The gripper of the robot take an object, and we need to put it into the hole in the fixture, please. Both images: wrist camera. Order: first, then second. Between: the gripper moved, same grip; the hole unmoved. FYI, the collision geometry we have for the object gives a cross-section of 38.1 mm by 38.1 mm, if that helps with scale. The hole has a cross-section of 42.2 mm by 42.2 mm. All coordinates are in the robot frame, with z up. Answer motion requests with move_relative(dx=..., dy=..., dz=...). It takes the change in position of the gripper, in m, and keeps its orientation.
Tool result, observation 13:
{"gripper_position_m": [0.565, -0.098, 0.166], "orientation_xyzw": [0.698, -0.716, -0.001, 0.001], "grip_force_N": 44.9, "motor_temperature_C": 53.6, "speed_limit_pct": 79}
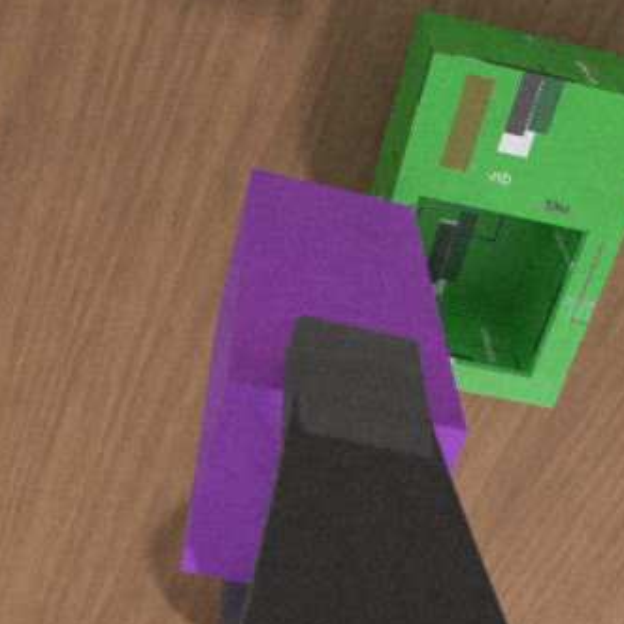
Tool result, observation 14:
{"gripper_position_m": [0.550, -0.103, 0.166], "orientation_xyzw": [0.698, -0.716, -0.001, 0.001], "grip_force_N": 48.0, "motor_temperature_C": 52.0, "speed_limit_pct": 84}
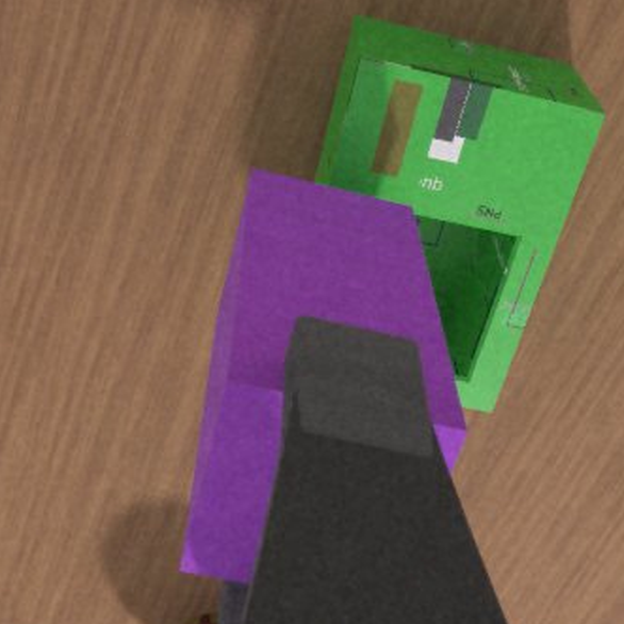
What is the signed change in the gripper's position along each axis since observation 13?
[-0.015, -0.005, 0.000]
